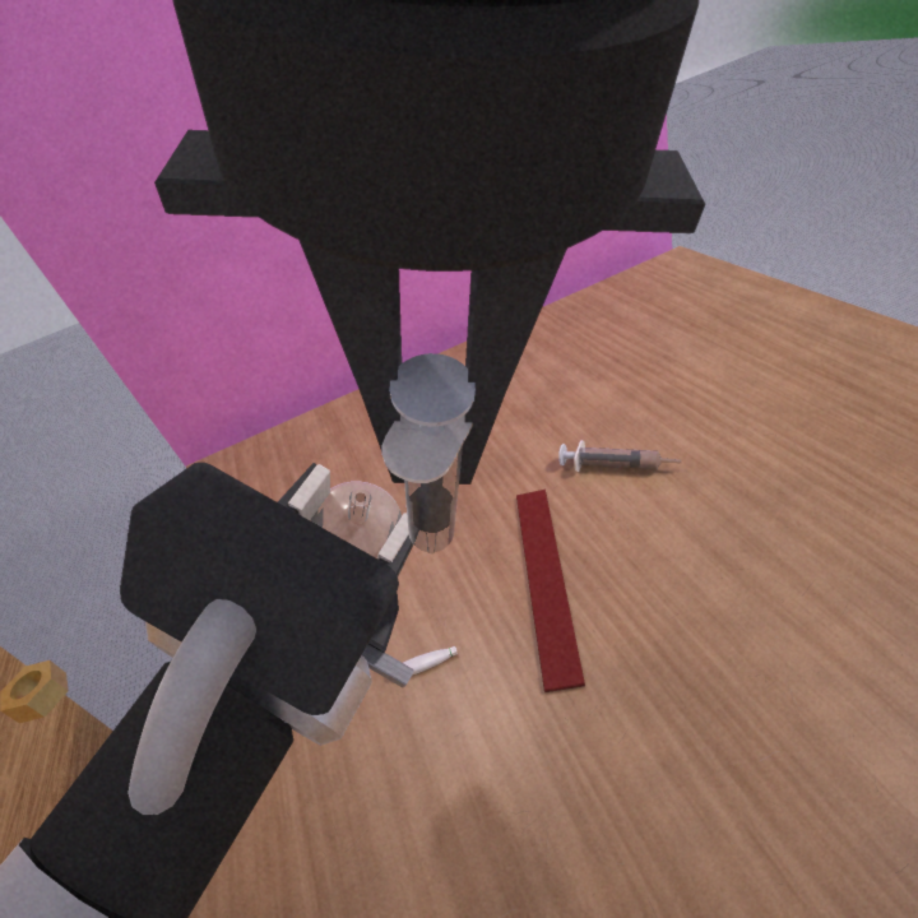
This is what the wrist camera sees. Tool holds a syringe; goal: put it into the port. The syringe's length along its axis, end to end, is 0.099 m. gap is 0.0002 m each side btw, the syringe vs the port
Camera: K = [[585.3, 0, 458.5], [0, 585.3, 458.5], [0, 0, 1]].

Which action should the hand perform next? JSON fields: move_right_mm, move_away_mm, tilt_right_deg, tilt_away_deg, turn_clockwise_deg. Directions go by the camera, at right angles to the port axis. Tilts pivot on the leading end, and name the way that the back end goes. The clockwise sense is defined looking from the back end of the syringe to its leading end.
{"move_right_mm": -30.4, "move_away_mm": 14.9, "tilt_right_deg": 9, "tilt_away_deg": 1, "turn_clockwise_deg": 0}
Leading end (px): (431, 550)
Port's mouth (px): (360, 497)
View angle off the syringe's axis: 20.7°
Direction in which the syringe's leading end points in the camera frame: [-0.04, 0.49, 0.87]
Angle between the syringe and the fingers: 8.6°
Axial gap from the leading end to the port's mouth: 4.3 mm
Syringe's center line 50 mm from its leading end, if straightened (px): (459, 490)
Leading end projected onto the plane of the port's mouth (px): (429, 554)
